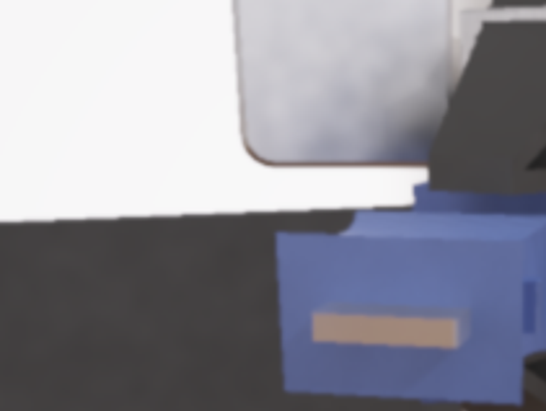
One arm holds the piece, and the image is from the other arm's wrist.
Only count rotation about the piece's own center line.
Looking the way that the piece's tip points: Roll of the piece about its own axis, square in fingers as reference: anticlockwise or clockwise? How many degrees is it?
0°
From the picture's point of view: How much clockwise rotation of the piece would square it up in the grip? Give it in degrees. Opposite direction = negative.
0
